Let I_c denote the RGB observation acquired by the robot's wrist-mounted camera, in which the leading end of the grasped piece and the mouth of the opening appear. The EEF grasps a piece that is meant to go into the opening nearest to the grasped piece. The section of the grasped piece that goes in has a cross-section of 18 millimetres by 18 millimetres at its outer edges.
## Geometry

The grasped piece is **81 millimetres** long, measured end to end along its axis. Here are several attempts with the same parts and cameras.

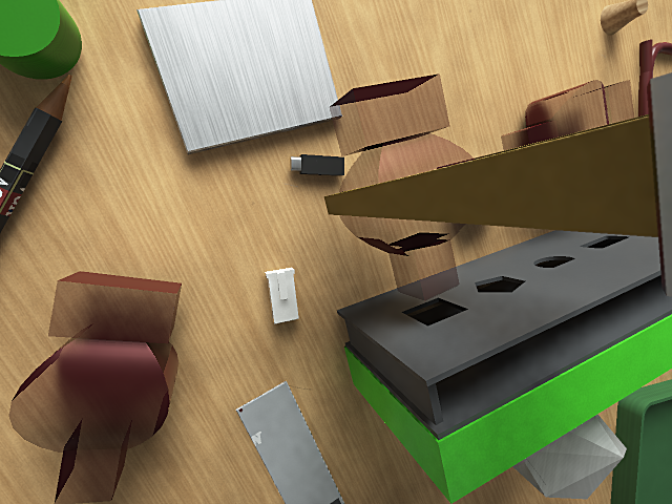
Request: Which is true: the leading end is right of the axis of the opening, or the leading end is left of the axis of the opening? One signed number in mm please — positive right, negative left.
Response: -1
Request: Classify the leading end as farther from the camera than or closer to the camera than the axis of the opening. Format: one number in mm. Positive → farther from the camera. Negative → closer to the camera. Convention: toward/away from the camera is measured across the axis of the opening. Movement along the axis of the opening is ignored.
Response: -5
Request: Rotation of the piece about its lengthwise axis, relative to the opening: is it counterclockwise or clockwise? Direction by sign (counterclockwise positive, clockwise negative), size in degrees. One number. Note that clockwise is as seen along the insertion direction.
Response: 4
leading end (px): (427, 289)
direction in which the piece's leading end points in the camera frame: [0.26, 0.95, 0.18]

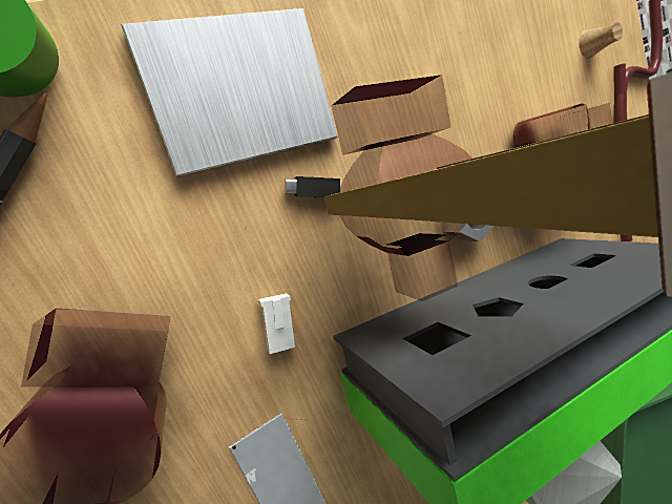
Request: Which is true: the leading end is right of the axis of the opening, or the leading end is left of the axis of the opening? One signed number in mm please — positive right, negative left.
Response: 0
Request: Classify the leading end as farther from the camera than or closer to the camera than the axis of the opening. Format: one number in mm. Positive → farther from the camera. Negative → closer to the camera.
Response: 0
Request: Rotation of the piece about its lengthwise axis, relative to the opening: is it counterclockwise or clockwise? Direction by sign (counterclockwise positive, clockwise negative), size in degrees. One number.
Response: 0
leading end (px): (425, 290)
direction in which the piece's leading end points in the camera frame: [0.24, 0.96, 0.17]

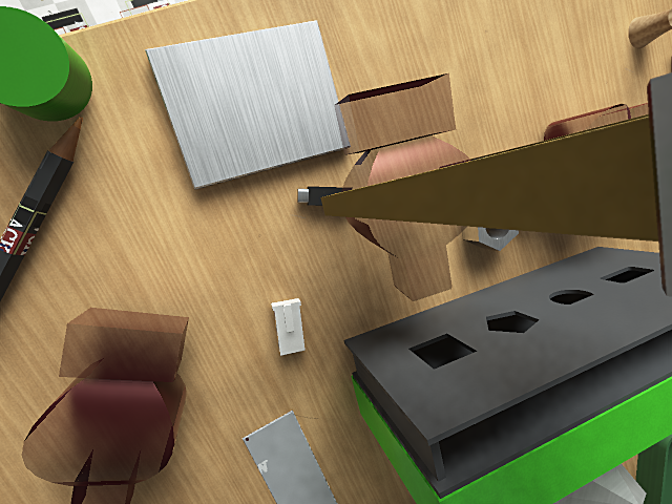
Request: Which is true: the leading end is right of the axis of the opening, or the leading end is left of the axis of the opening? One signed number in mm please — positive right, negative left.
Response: -3
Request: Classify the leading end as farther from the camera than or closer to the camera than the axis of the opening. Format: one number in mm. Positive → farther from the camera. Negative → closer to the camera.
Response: 5
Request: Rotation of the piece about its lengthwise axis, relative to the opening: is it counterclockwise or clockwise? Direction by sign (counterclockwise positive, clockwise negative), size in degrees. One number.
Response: -4
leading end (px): (422, 288)
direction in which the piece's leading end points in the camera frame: [0.22, 0.94, 0.26]

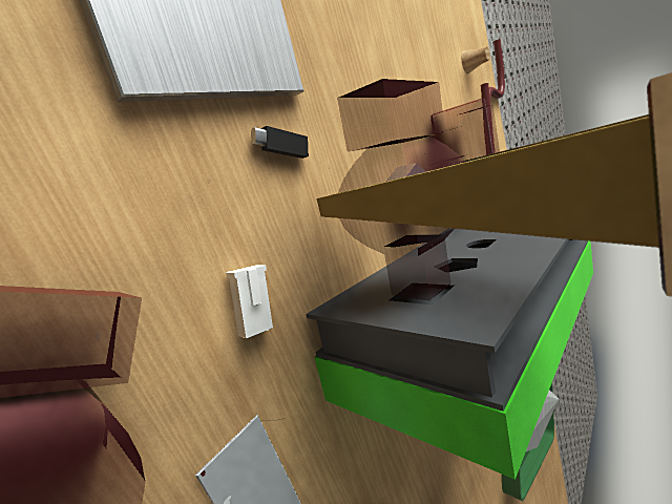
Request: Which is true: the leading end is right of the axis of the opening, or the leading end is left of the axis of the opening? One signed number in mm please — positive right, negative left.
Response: 0
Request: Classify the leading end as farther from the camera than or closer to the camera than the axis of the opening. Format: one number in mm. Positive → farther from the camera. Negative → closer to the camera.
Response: 0
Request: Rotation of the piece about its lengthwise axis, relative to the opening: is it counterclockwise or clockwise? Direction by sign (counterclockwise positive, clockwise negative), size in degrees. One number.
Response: -2
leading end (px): (421, 290)
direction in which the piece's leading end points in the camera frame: [0.20, 0.96, 0.21]

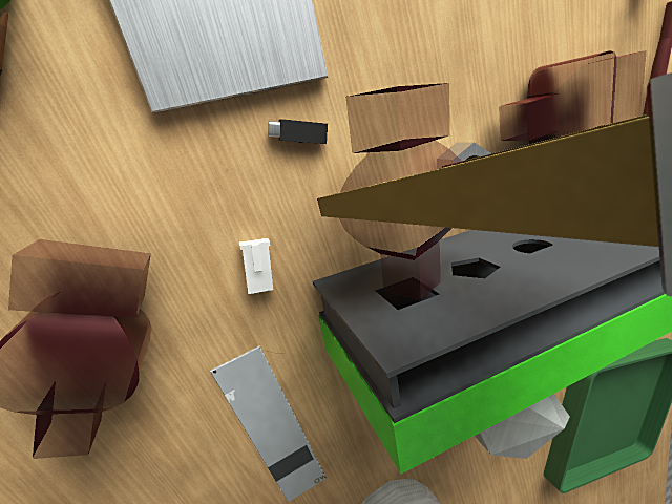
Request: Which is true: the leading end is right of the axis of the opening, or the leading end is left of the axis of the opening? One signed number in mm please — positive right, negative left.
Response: 3
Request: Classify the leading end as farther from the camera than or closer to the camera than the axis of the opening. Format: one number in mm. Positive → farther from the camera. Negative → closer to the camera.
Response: 2
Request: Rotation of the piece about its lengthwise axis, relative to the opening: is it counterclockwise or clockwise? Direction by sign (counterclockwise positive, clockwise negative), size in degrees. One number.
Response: 28
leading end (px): (412, 287)
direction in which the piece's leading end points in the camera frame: [0.14, 0.93, 0.34]
